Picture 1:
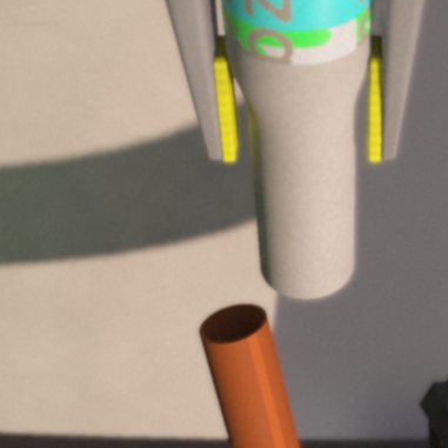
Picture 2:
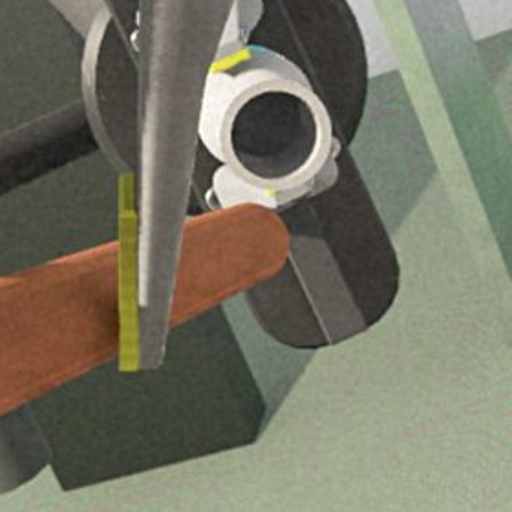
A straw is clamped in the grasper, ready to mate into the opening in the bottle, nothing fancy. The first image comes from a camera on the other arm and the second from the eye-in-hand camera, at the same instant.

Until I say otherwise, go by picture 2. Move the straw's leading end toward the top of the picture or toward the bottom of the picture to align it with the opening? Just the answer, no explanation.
Up
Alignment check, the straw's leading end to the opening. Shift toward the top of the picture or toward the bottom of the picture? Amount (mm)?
Up, 13.9 mm
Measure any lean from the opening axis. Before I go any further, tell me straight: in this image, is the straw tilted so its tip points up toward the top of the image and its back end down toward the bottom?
No
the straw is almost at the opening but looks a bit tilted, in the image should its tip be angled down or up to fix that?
its tip should be angled up.
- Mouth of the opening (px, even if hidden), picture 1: [307, 263]
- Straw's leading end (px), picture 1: [233, 323]
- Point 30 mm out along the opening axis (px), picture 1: [311, 382]
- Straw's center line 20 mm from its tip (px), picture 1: [260, 428]
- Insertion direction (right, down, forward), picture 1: [0.00, -0.81, -0.59]
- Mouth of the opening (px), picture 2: [275, 135]
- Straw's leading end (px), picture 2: [249, 242]
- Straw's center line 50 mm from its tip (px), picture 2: [116, 296]
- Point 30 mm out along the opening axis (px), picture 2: [295, 159]
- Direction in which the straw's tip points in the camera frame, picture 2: [0.35, -0.11, 0.93]
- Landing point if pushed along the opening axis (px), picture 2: [248, 238]
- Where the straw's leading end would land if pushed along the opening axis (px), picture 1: [231, 307]
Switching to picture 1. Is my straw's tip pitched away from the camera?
Yes.
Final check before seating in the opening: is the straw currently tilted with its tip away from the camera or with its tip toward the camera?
It is tilted with its tip 17° away from the camera.
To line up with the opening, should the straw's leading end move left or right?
Right
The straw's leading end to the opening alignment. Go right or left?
Right
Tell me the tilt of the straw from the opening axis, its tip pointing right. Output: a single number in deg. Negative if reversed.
-8
